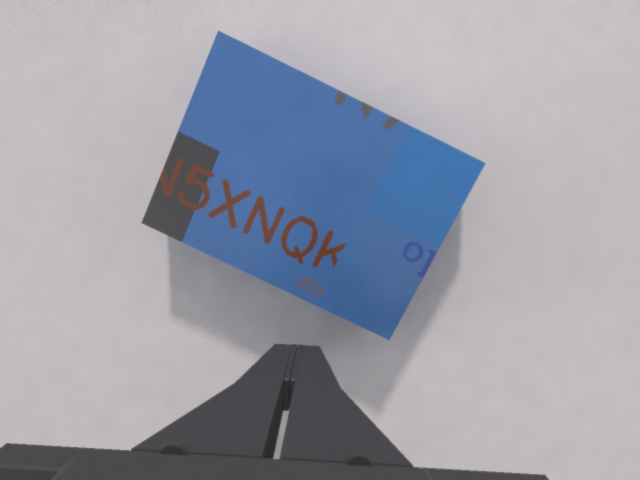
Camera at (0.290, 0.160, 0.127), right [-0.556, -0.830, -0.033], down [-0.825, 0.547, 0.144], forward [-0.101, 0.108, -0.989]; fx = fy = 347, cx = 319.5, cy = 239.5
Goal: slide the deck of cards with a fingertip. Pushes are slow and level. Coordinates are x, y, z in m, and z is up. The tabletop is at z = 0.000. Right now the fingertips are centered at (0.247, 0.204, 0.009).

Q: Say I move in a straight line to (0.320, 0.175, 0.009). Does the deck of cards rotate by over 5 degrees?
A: Yes.

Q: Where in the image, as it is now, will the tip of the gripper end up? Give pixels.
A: (245, 139)

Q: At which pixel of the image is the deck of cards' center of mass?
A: (310, 193)
